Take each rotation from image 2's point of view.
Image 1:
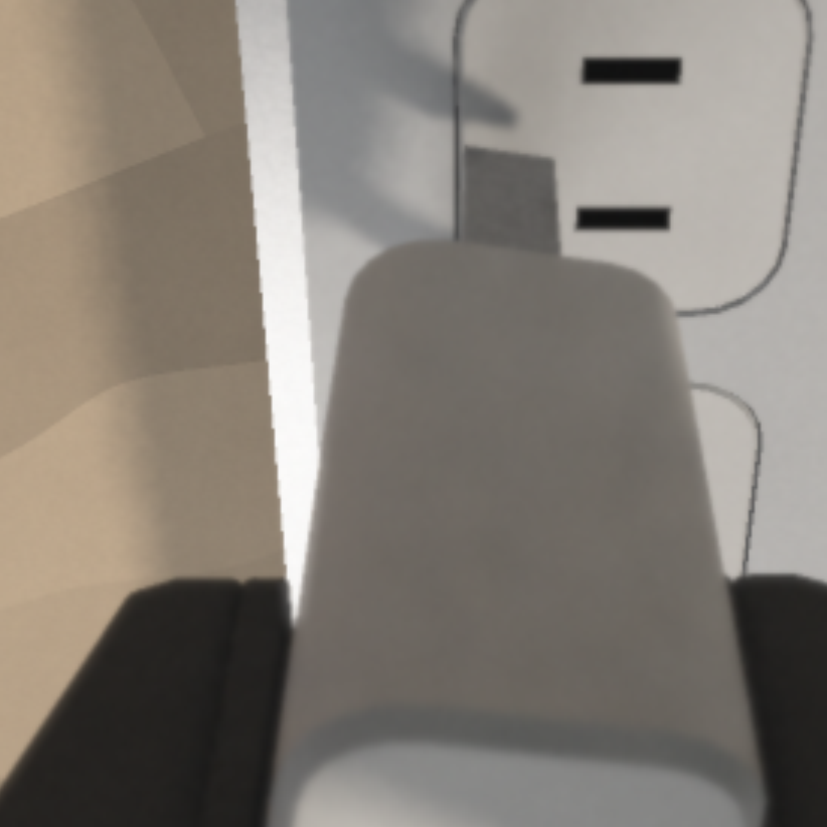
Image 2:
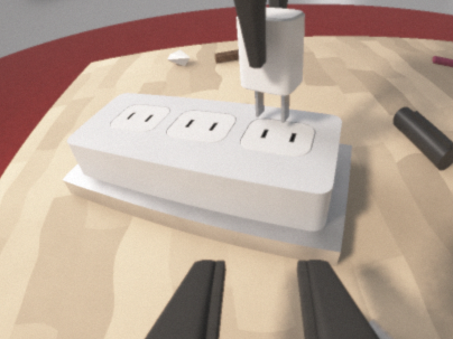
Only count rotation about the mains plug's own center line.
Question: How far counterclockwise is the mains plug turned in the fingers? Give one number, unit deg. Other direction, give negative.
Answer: -10
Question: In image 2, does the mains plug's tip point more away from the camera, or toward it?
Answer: away
